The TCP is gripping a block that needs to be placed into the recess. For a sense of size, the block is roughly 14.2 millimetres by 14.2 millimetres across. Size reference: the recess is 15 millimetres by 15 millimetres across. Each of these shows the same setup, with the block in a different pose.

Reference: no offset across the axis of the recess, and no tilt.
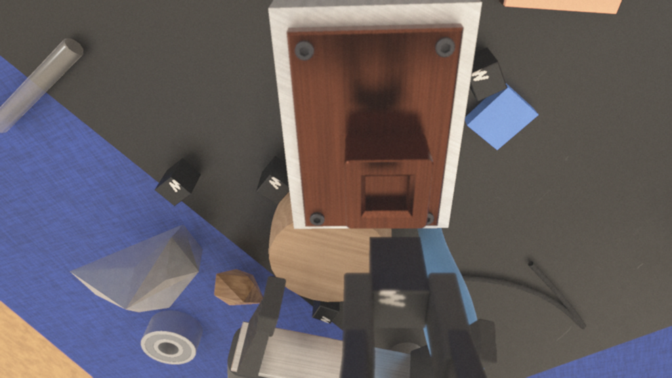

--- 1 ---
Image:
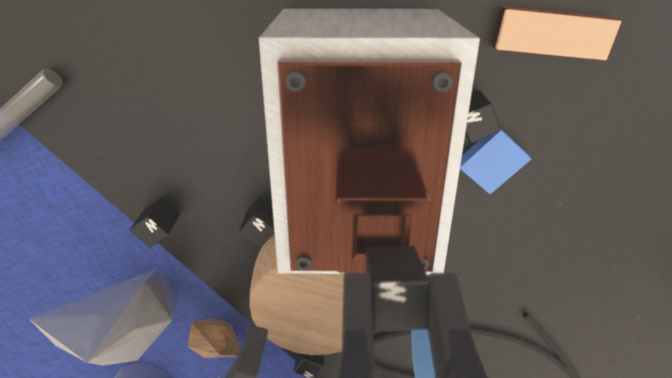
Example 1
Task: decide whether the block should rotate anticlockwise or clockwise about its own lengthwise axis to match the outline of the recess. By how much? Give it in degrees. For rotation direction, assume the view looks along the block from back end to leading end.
2° clockwise

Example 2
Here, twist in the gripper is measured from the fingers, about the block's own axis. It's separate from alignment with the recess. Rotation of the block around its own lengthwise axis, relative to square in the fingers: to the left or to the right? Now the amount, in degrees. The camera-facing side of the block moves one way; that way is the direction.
1° left

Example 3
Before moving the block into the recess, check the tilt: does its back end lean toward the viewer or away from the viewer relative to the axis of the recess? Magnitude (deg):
10° toward

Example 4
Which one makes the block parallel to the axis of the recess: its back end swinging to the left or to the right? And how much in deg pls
4° left

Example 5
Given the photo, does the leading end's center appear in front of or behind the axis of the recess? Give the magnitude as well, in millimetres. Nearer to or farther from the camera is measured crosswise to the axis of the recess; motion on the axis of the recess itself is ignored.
2 mm behind

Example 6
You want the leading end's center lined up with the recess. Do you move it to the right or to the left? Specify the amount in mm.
1 mm left

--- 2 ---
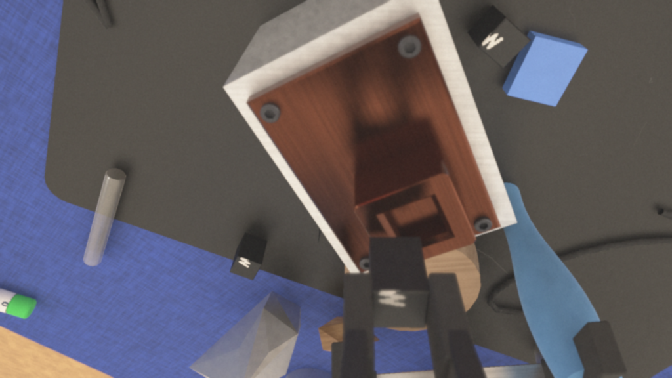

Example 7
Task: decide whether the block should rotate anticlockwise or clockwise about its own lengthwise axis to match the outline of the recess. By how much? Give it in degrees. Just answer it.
25° anticlockwise

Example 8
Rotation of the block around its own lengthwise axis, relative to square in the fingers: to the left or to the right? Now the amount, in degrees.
0°

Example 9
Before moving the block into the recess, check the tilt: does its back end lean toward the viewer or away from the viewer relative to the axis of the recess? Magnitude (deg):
0°

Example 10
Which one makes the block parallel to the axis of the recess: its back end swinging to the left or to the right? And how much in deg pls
0°

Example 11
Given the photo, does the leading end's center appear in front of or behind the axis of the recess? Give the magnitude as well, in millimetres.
2 mm behind

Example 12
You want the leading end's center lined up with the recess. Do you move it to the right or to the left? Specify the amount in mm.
8 mm right

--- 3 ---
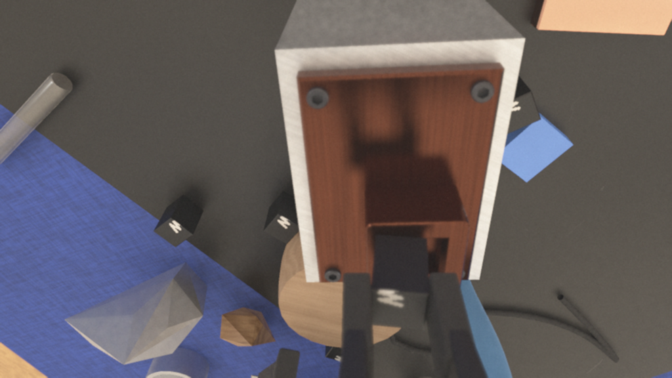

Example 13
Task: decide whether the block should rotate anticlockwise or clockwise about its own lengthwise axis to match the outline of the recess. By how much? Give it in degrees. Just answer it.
1° anticlockwise

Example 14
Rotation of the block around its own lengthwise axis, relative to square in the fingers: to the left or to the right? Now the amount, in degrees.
0°

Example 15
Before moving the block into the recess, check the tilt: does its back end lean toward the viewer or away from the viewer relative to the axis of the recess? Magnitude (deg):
0°

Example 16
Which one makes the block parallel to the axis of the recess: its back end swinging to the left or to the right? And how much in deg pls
6° right

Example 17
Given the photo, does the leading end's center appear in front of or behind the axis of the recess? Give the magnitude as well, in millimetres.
5 mm in front

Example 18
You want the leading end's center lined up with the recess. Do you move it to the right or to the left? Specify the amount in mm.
4 mm right

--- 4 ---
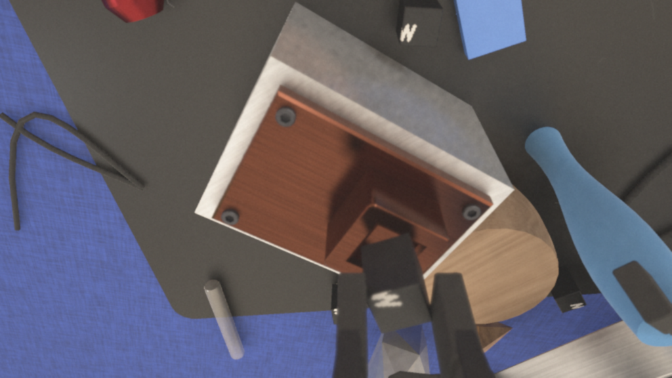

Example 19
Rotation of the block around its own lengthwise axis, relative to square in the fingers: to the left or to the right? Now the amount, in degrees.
19° left

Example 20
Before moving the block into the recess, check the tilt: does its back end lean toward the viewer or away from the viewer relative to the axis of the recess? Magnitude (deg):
3° toward

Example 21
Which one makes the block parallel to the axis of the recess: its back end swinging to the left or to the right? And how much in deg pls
2° left

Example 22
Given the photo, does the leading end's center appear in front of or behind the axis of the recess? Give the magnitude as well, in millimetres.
5 mm in front

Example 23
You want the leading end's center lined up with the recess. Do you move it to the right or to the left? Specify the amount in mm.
2 mm left

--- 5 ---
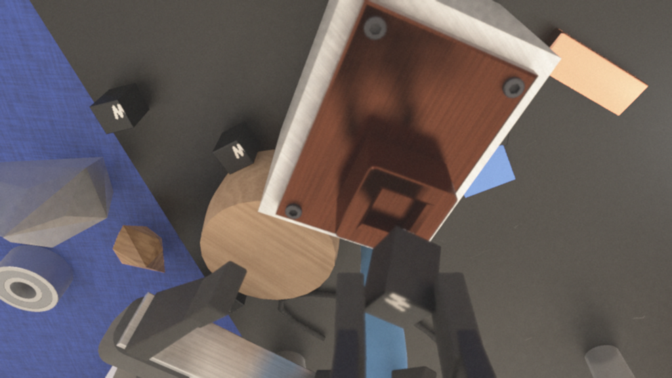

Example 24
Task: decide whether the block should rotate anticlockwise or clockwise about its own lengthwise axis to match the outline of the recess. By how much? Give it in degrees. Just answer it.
3° anticlockwise

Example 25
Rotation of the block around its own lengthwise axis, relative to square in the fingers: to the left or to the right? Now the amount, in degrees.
26° right

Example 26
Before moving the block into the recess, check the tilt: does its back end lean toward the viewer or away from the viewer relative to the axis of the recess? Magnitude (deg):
11° away

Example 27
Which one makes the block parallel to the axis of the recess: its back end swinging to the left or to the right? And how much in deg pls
14° right

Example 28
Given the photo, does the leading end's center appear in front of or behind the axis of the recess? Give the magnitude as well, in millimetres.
1 mm behind

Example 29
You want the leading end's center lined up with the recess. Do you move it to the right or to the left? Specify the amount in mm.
2 mm left

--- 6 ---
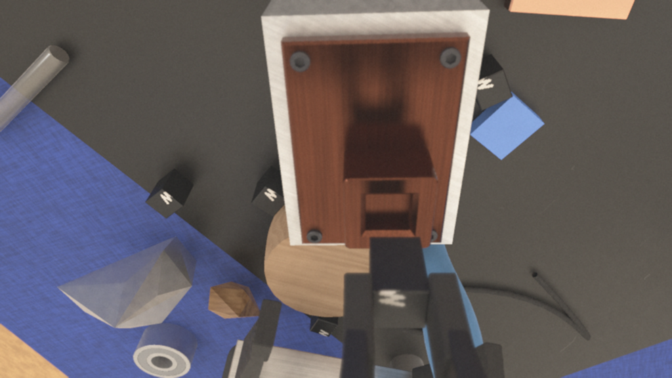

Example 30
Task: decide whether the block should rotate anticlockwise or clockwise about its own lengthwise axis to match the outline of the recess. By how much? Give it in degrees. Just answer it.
0°

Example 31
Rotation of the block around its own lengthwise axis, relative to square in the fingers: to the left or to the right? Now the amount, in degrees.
0°

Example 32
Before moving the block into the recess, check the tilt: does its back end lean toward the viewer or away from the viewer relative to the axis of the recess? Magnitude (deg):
0°

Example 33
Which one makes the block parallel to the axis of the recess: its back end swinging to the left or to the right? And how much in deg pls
0°

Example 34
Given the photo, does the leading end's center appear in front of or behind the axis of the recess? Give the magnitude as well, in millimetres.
0 mm

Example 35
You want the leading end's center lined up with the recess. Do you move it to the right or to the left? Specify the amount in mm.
0 mm

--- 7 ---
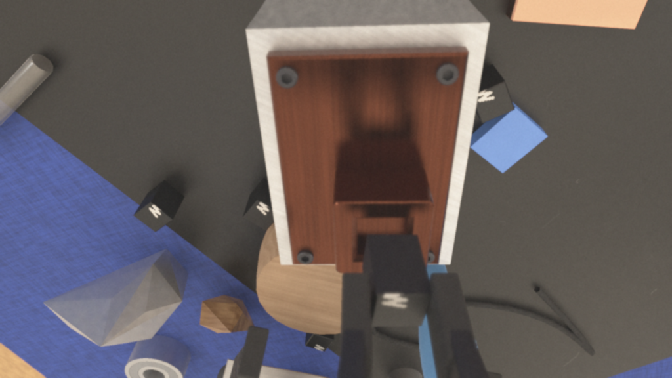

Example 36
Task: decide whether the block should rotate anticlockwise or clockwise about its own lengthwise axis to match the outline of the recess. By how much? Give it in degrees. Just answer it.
6° anticlockwise

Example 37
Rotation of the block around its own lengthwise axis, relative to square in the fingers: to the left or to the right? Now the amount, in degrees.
6° right

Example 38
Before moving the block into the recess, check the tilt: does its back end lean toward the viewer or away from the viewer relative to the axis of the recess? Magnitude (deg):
6° away

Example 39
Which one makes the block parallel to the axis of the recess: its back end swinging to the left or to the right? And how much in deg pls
4° left

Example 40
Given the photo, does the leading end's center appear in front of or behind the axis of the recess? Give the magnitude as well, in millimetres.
2 mm in front

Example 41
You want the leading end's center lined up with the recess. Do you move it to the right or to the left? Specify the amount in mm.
2 mm left
